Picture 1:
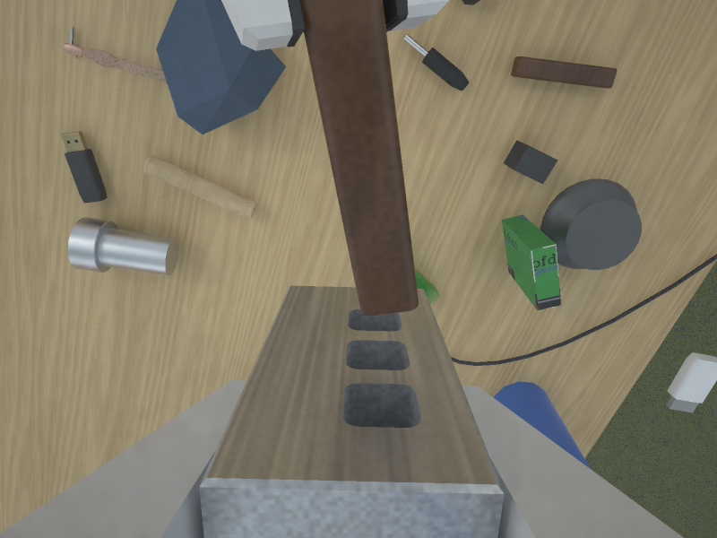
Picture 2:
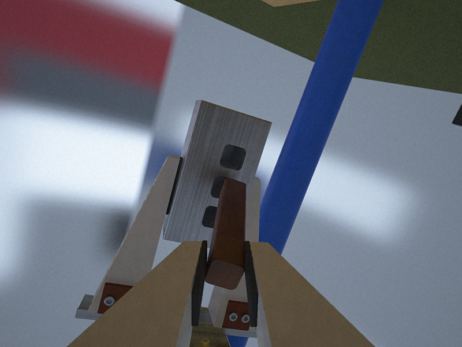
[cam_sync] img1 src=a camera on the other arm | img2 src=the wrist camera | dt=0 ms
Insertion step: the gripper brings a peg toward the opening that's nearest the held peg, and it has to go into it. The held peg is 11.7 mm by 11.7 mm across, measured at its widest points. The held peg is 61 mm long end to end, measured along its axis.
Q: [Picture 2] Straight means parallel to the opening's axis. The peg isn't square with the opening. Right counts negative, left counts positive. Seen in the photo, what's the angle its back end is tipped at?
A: 14.6°
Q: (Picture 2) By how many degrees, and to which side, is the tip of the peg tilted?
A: 14.6° to the right
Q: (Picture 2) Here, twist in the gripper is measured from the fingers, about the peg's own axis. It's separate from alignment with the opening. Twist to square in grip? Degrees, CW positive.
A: -17.1°
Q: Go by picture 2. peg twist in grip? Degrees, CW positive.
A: +17.1°
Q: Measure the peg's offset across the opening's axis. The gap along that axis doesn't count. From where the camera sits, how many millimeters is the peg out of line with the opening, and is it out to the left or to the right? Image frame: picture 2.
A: 2.9 mm, to the right
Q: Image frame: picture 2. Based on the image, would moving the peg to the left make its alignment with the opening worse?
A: No
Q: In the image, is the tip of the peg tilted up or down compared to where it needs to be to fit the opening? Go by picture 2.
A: up
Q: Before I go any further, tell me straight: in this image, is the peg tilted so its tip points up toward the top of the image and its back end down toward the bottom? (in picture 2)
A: Yes
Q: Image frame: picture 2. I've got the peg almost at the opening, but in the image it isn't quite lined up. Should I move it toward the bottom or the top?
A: bottom
